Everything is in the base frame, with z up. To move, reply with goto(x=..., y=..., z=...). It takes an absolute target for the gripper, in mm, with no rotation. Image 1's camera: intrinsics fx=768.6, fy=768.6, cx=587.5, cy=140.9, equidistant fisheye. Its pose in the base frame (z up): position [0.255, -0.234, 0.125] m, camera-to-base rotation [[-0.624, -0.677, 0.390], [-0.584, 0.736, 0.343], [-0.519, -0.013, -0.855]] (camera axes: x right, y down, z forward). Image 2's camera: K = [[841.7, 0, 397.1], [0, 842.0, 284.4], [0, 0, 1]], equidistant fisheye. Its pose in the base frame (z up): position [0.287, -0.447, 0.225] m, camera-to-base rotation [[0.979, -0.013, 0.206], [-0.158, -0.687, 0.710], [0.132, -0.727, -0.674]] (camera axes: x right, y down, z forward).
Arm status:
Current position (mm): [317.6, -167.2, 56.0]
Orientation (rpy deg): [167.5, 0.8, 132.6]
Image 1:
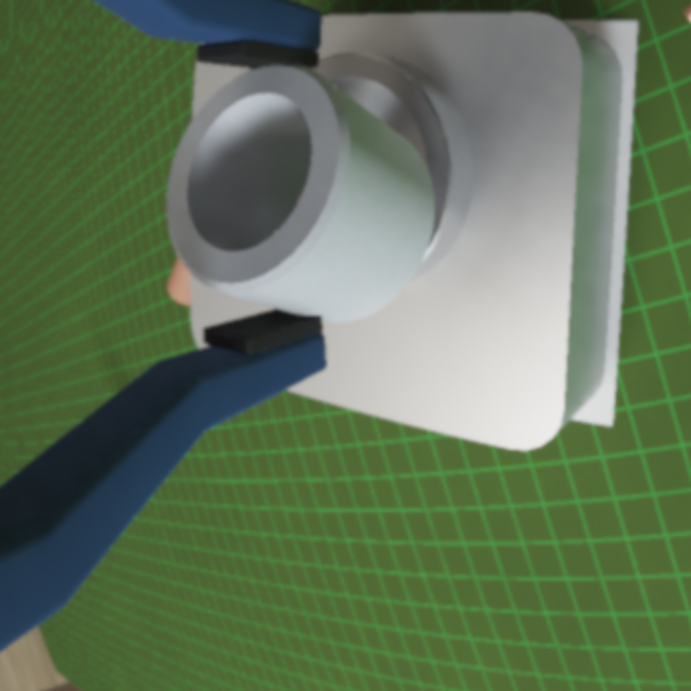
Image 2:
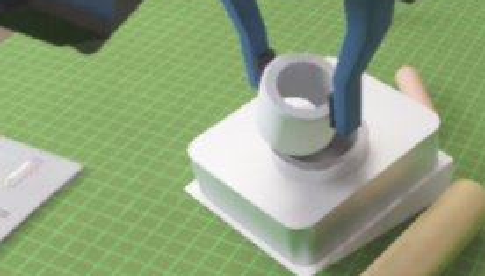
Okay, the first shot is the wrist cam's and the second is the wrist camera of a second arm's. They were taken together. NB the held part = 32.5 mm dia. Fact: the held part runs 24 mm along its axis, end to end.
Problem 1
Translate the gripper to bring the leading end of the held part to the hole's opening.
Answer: goto(x=327.2, y=-168.0, z=50.2)
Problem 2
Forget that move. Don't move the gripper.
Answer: goto(x=317.6, y=-167.2, z=56.0)
